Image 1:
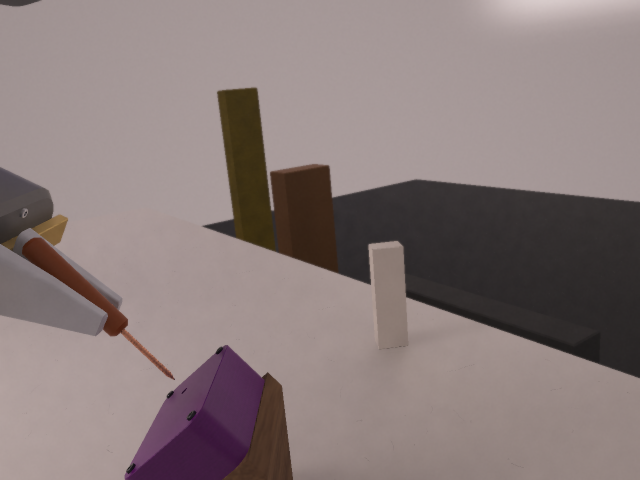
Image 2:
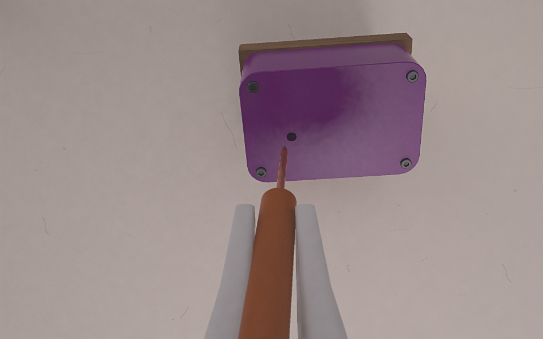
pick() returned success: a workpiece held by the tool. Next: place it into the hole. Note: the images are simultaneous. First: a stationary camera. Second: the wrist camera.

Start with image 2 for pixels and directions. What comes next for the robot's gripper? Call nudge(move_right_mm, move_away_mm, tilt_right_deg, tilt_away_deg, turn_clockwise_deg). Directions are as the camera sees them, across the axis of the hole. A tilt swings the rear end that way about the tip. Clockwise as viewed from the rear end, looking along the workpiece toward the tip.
nudge(2.8, -0.6, 4, -2, 0)
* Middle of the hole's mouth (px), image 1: (184, 391)
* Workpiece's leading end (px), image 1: (174, 379)
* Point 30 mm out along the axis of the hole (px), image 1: (138, 349)
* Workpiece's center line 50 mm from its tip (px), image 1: (98, 308)
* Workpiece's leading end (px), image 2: (285, 146)
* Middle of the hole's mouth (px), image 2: (291, 136)
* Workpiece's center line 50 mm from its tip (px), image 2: (275, 228)
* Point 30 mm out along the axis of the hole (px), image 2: (294, 175)
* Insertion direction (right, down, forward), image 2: [0.00, -0.49, 0.87]
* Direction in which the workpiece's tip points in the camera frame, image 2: [0.08, -0.52, 0.85]
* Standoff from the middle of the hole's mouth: 6.7 mm
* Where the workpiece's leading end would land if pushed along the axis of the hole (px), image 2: (284, 138)
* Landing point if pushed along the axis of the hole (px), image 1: (184, 388)
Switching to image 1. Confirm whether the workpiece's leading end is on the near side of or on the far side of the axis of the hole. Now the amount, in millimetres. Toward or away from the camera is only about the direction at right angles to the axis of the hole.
Far side, 2.7 mm
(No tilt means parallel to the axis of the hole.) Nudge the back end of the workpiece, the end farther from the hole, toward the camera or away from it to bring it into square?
Toward the camera
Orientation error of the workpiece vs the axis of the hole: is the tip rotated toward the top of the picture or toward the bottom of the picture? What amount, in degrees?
Down, 0.9°
